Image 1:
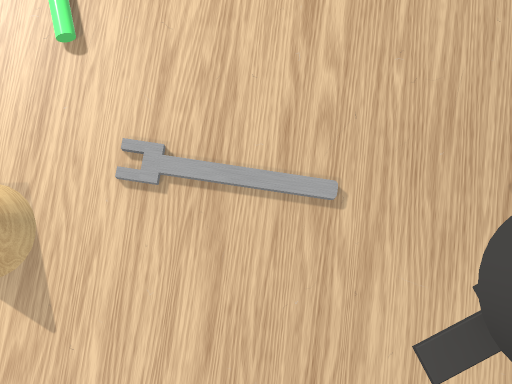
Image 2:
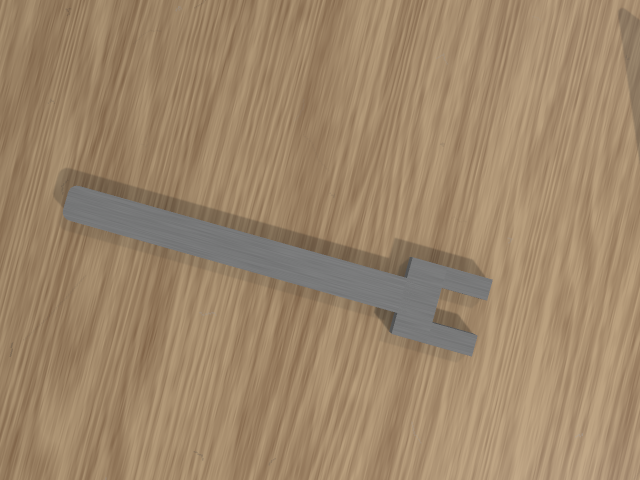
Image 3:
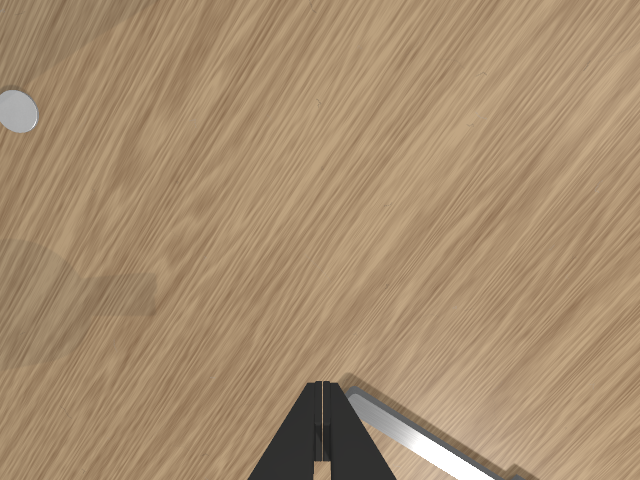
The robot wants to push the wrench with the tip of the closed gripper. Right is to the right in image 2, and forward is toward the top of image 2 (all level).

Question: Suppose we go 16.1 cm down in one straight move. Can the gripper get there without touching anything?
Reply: No
